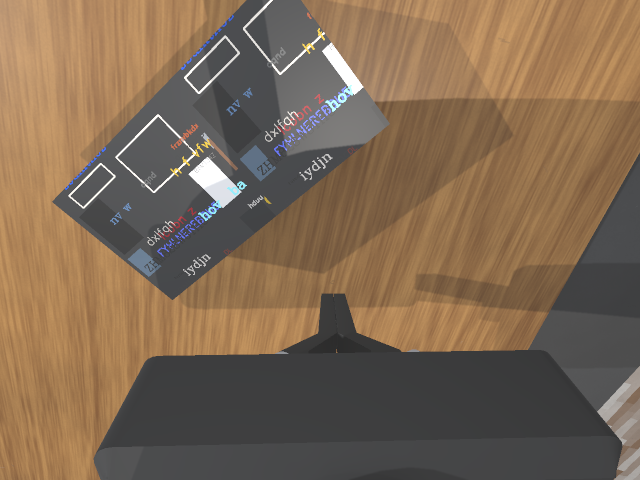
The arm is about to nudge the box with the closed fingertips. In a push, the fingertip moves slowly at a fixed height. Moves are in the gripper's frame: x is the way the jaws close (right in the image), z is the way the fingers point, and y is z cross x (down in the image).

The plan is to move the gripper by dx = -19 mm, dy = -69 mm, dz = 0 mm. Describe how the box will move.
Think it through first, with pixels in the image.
The push goes from [332, 302] to [281, 133].
In the image, it goes mostly up.
The center of mass is at [227, 150]. Projected to the push's height, it's at [220, 158].
The push's line passes right of the center of mass.
Pushing up, right of the center of mass, turns it counterclockwise.
Answer: It slides, and turns counterclockwise by about 25° (seen from above).

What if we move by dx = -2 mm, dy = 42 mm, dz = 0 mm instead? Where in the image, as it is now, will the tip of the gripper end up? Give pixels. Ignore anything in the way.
[326, 377]

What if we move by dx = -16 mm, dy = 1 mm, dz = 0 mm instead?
[293, 305]
